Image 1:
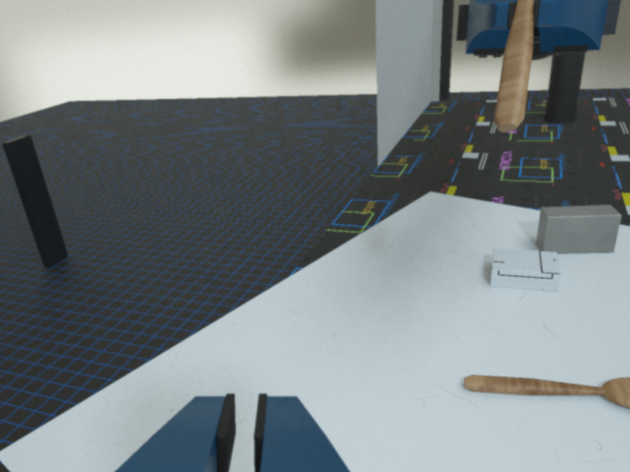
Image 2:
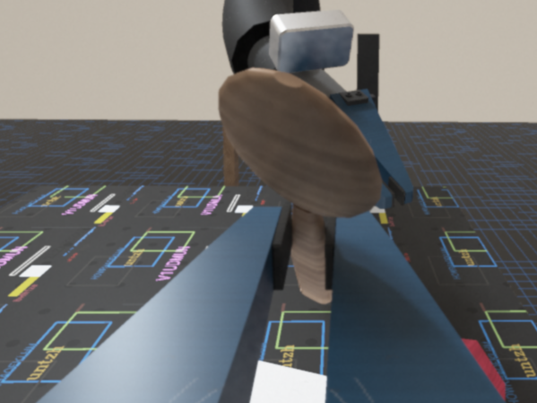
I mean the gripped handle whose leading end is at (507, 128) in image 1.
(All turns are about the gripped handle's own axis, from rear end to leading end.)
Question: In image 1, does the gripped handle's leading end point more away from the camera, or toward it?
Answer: toward

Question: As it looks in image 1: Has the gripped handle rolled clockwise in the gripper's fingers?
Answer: no

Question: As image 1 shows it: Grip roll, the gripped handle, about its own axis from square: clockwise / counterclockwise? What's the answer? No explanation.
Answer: counterclockwise

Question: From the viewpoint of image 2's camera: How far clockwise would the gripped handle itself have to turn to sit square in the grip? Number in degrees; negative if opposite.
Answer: -26
